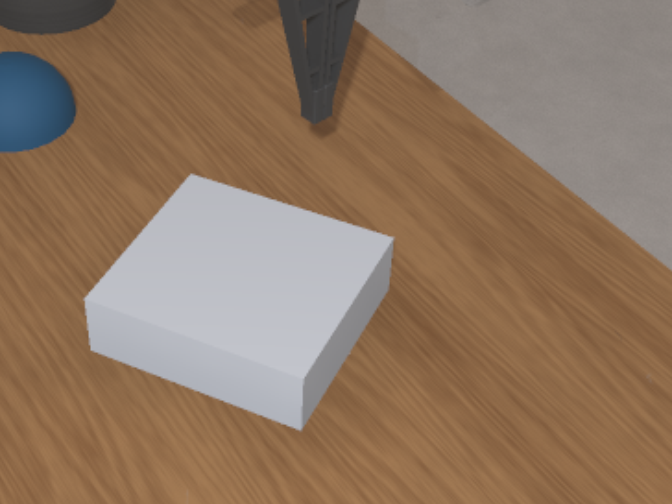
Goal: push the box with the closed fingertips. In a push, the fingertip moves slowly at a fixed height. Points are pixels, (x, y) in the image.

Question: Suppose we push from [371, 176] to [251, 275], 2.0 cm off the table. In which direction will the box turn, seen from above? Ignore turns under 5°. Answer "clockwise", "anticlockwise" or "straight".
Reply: straight
